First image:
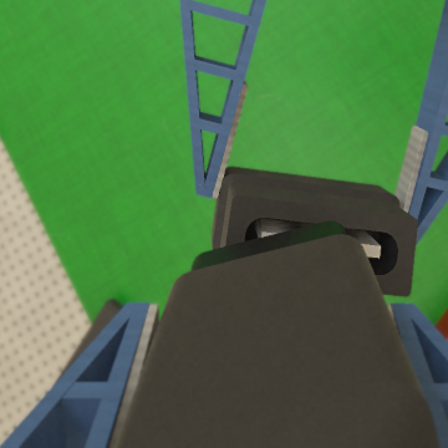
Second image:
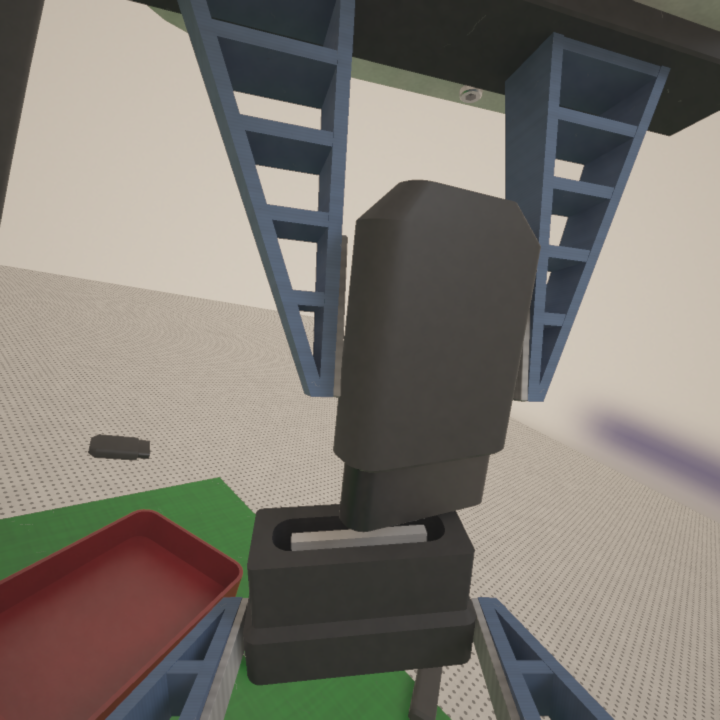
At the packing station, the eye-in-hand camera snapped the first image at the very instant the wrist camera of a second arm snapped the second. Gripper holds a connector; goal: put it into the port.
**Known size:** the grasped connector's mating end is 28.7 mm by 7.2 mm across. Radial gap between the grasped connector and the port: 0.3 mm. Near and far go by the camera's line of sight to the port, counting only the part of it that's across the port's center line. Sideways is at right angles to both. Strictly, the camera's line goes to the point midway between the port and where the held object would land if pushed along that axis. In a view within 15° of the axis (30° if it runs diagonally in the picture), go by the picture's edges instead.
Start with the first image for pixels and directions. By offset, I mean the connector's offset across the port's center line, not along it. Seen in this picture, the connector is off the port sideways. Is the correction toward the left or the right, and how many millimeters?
Toward the right, 9 mm
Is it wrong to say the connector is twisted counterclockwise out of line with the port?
No
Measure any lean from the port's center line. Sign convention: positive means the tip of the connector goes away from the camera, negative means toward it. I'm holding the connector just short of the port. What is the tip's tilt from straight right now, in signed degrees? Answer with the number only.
-2
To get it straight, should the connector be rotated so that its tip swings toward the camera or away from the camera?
Away from the camera
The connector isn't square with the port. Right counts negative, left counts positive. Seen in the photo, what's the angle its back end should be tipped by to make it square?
-9°
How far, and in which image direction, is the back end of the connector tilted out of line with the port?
9° to the left
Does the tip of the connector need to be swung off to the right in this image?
No.
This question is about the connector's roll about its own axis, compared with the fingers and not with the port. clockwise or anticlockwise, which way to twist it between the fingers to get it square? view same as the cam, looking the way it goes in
clockwise
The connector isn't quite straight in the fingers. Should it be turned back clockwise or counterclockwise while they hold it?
It should be turned back clockwise, 14 degrees.
